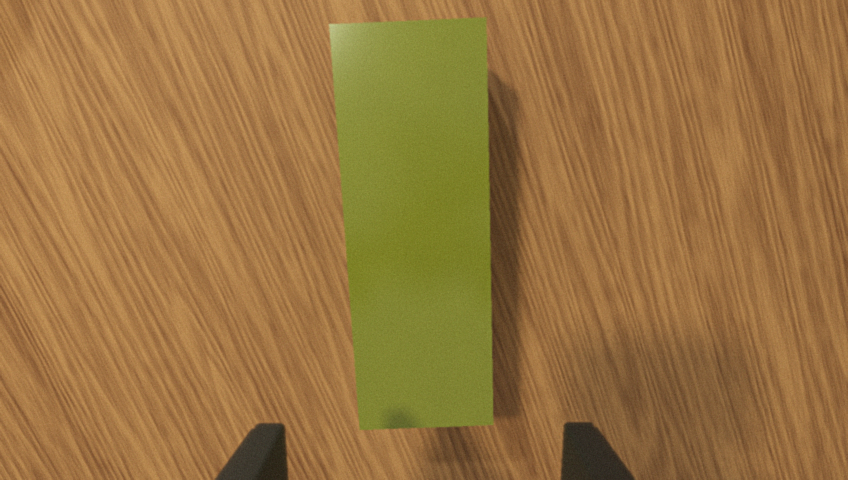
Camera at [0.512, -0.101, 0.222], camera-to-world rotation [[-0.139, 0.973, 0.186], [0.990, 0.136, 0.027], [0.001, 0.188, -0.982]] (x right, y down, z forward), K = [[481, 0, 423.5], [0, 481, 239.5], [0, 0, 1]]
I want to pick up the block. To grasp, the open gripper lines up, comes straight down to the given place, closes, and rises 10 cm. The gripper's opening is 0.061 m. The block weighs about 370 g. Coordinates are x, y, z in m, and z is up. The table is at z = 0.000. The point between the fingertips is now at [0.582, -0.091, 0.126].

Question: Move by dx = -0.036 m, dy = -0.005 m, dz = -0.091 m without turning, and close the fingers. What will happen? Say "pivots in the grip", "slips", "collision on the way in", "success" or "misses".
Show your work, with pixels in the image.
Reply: Open fingertips: [347, 236] and [501, 235]
Their height above the table: 0.035 m
Way in: clear.
The fingers overlap it by 0.021 m from their tips.
Width at the pads: 0.051 m
Once gripped, the pads press on it head-on.
Weight: about 370 g
Center of mass: [418, 227], 0.003 m horizontally from the middle of where it's gripped
The pads can hold that.
Answer: success

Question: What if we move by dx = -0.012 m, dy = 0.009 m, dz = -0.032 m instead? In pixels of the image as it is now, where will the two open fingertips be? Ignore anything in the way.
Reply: [353, 359] and [566, 358]

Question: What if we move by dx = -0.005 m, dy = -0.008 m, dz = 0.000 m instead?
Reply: [254, 443] and [529, 442]

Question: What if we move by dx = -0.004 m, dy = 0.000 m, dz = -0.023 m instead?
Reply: [313, 399] and [539, 398]

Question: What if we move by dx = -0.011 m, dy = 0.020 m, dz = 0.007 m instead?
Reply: [382, 456] and [677, 455]

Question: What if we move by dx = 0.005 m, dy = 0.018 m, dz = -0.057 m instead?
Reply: [385, 378] and [562, 377]

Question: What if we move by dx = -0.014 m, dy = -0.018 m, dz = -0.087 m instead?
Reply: [306, 287] and [461, 287]
